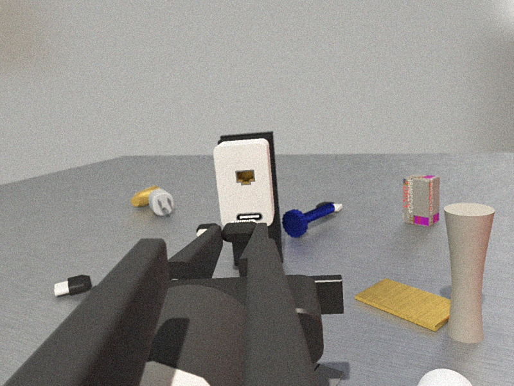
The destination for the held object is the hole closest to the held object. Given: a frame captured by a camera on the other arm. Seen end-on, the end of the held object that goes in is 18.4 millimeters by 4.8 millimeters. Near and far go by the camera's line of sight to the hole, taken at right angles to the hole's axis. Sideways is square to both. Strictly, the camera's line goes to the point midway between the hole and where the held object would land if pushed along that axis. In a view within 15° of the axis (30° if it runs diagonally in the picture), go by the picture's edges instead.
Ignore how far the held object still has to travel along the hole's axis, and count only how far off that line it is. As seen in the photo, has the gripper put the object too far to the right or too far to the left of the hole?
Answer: It has put it too far to the left.
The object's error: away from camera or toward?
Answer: Toward the camera.
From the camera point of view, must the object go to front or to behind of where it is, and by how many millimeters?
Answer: To behind, 3.4 mm
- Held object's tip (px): x=243, y=223
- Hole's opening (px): x=249, y=217
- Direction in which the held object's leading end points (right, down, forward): [0.09, -0.25, 0.97]
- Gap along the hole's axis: 27.1 mm
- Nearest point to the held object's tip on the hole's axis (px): x=245, y=228
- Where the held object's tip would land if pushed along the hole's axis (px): x=247, y=212
